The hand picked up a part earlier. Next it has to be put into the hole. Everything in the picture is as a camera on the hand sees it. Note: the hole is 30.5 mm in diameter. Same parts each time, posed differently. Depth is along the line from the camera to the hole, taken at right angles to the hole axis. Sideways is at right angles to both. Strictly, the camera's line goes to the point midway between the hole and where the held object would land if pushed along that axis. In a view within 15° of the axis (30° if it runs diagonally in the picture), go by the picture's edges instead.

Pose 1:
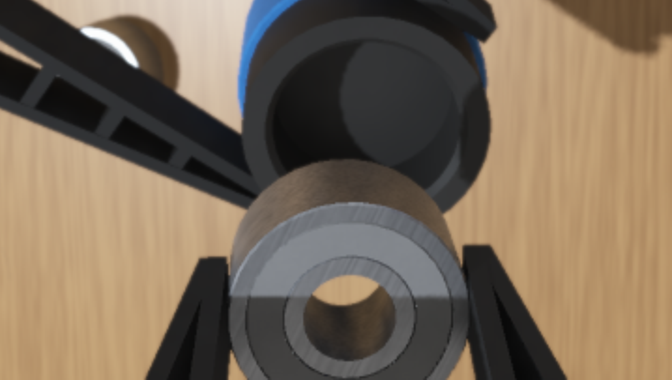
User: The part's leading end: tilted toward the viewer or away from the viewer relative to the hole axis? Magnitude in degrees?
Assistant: away, 7°
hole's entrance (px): (366, 131)

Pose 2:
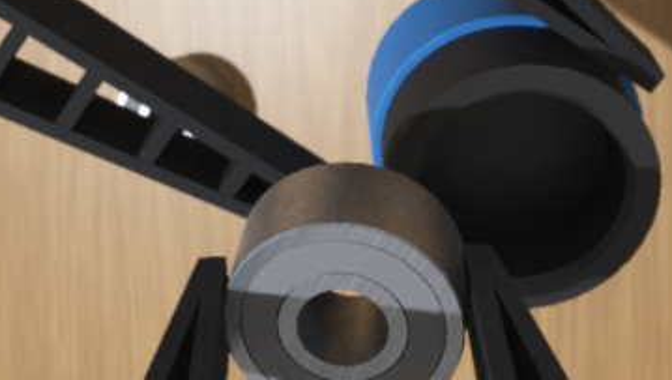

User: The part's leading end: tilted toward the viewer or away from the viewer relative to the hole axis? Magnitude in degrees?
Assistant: toward, 1°
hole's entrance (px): (524, 191)

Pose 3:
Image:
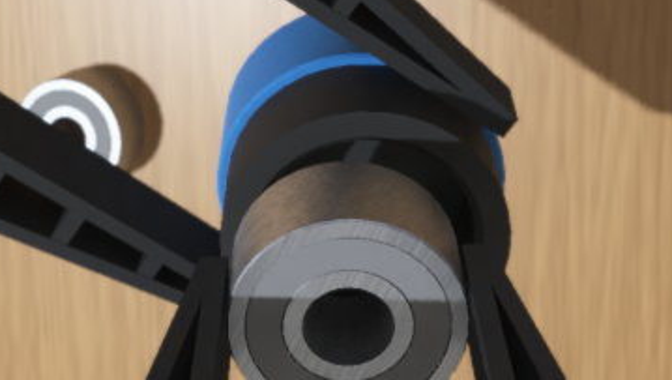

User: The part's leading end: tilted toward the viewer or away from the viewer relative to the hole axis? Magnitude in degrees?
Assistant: 0°
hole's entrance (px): (365, 242)

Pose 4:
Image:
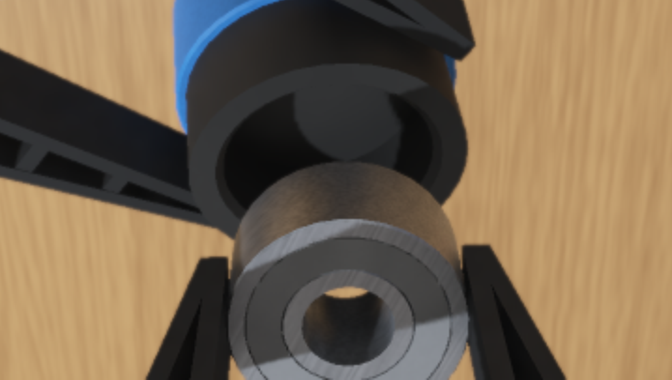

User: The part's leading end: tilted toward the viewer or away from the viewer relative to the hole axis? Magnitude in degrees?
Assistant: away, 19°
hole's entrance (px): (329, 167)

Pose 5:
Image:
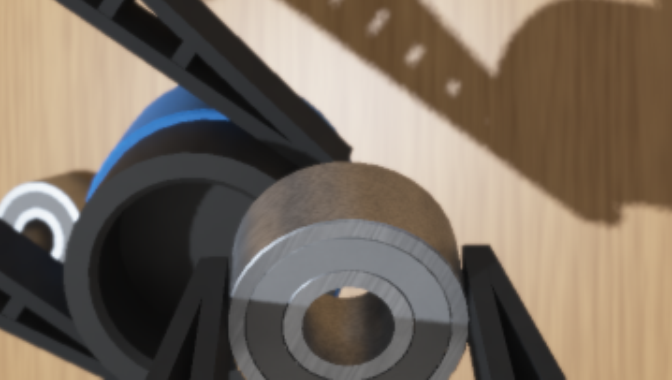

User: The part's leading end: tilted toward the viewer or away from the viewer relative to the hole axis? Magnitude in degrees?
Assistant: toward, 7°
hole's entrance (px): (197, 283)

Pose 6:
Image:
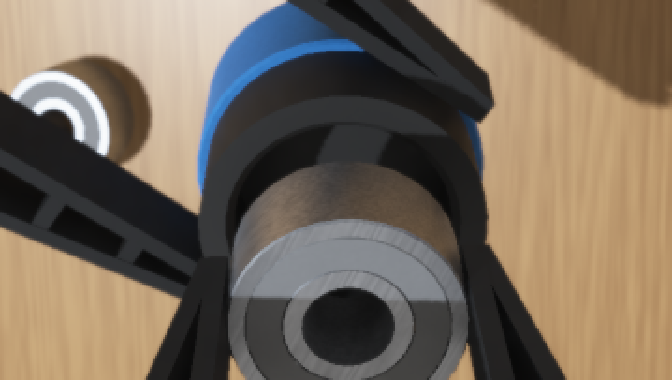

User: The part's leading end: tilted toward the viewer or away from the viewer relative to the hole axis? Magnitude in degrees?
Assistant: 0°
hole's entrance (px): (343, 226)

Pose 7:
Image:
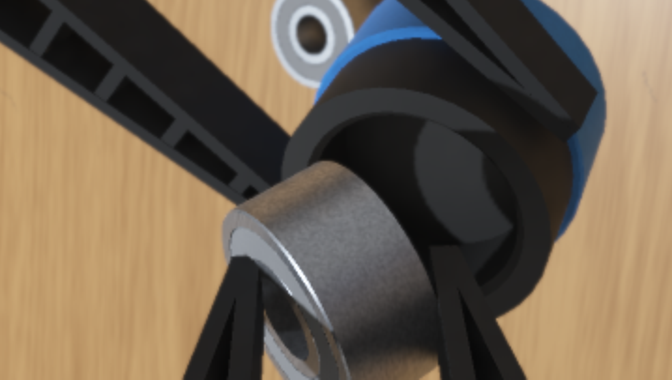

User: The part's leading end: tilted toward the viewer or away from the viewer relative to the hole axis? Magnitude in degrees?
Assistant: toward, 22°
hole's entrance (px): (410, 211)

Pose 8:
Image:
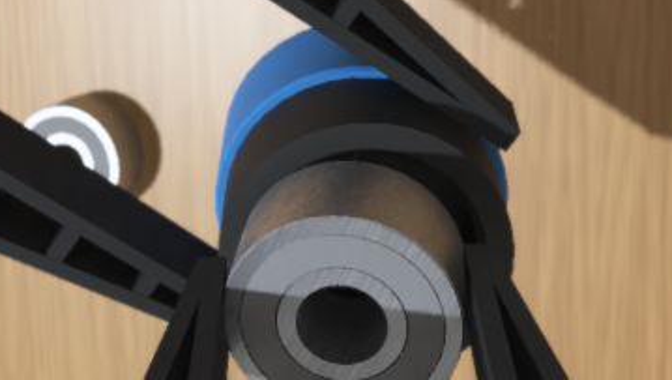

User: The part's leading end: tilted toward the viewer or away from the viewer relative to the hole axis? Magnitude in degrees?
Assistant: 0°
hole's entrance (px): (366, 258)
